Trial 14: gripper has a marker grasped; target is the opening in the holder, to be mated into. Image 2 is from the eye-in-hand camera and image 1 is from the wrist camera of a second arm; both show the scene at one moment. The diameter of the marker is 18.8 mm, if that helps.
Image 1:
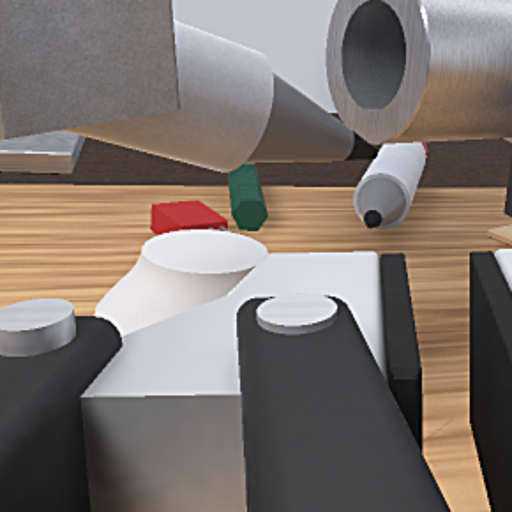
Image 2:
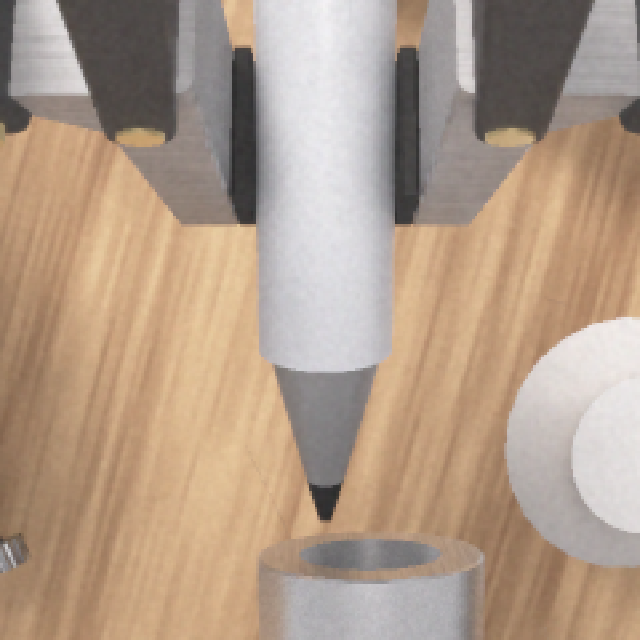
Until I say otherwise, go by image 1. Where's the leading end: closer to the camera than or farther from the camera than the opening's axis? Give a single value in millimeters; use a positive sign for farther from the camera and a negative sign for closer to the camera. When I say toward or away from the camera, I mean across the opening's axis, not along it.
-3

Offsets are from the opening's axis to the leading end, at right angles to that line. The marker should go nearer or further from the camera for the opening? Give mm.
Further, 3 mm.
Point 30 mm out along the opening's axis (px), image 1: (211, 51)
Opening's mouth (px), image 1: (372, 55)
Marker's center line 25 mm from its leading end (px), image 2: (325, 361)
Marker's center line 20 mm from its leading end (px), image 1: (276, 123)

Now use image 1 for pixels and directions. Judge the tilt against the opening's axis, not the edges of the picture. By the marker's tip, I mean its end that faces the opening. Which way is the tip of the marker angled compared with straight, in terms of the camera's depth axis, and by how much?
Away from the camera, 2.9°

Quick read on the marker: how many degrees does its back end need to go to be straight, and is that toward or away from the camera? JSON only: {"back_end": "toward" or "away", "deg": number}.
{"back_end": "away", "deg": 2.9}
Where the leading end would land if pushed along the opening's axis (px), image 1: (383, 153)

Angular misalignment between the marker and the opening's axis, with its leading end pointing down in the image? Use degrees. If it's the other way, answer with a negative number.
16.6
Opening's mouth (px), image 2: (370, 553)
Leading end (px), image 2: (325, 518)
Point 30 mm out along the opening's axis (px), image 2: (368, 334)
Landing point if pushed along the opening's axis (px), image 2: (325, 530)
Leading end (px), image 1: (374, 154)

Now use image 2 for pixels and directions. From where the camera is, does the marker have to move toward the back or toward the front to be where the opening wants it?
front
